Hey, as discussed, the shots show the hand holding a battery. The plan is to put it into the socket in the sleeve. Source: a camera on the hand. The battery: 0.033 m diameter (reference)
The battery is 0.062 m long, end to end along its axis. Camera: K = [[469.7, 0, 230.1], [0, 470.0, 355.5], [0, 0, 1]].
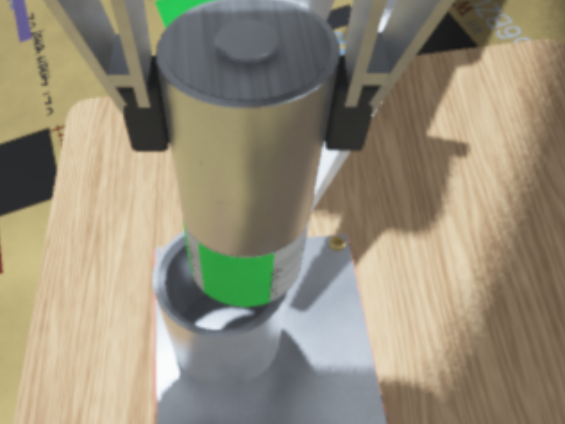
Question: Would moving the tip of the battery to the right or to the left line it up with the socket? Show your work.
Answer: Tip at (245, 259), socket at (220, 275)
Gap along the axis ≈ 6.5 mm
Pushed straight in, it lands at (245, 272)
Its miss has a component of 24.6 px to the right
Scale that way ≈ 3.26 px/mm
Offset = 24.6 / 3.26 = 7.5 mm
Answer: Left
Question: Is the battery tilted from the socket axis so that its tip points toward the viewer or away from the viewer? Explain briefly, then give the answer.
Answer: If it were straight, the battery would be seen about 36° from end-on
It's seen about 38° from end-on
Its rear end leans 38 - 36 = 2° away from the viewer, so its tip points toward the viewer
Answer: Toward
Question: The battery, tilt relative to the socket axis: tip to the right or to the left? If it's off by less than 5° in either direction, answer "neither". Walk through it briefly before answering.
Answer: Tip at (245, 259)
50 mm back along its center line: (246, 102)
If it were straight, that would be at (247, 109)
The difference has a component of 0.2 px to the right
At about 5.04 px/mm, that's 0.2 / 5.04 = 0.0 mm
Its rear end leans asin(0.0 / 50) = 0° that way
Answer: neither
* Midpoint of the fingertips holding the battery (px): (246, 135)
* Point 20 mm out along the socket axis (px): (217, 233)
